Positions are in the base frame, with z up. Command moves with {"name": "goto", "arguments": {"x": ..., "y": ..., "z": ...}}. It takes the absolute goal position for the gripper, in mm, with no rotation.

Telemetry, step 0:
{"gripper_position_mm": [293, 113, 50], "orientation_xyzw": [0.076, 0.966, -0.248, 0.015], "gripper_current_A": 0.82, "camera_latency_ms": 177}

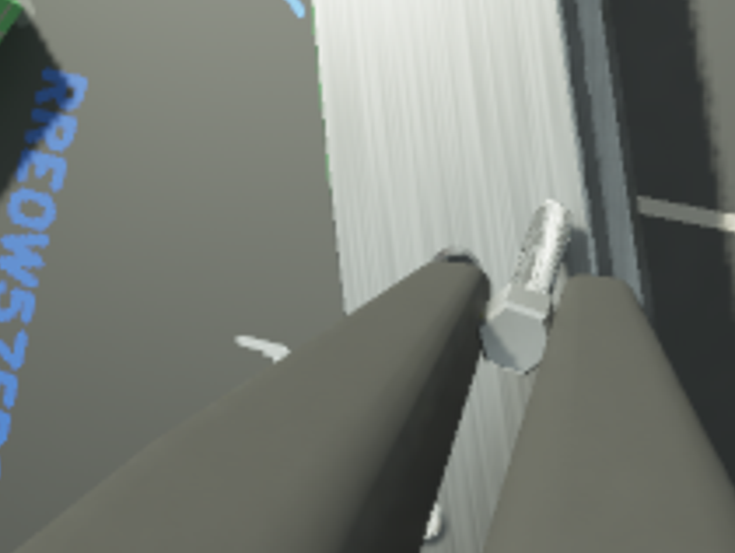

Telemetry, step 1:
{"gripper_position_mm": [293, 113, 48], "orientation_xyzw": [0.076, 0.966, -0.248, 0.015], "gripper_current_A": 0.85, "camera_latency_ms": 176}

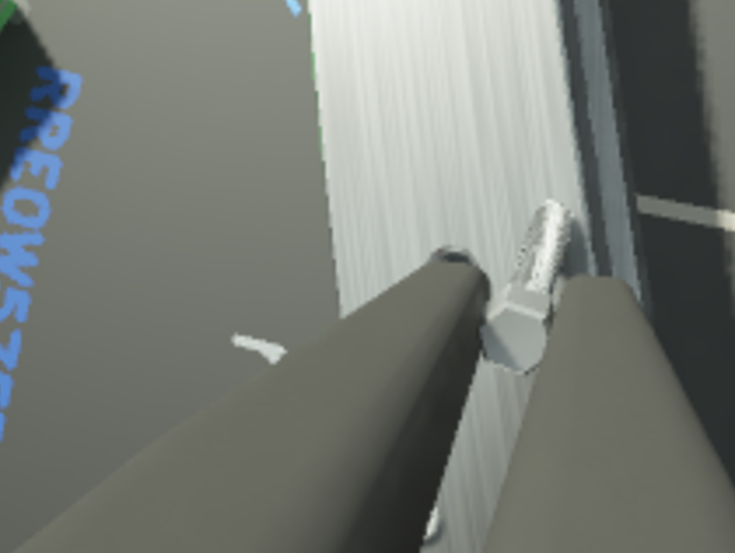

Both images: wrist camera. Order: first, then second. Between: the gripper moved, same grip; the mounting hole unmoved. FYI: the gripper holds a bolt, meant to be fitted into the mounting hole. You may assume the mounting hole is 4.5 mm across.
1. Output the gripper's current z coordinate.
48 mm
